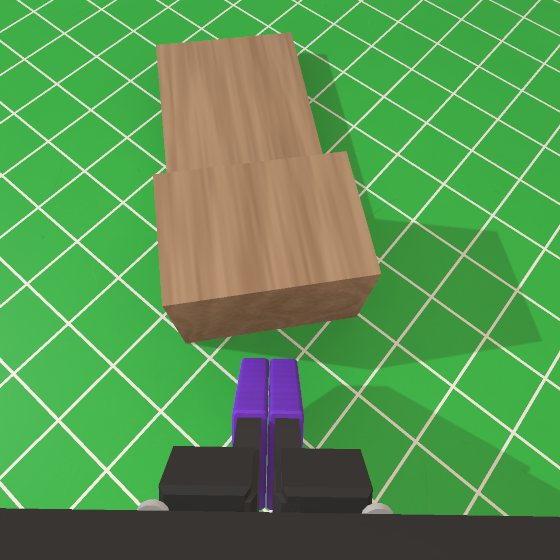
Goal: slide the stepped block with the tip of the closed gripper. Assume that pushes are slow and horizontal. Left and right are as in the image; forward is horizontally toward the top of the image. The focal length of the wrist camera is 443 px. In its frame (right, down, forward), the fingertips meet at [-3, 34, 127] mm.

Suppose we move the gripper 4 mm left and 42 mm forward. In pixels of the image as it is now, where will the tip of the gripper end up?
[258, 264]

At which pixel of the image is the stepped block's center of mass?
[252, 198]

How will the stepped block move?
It slides along with almost no turn.
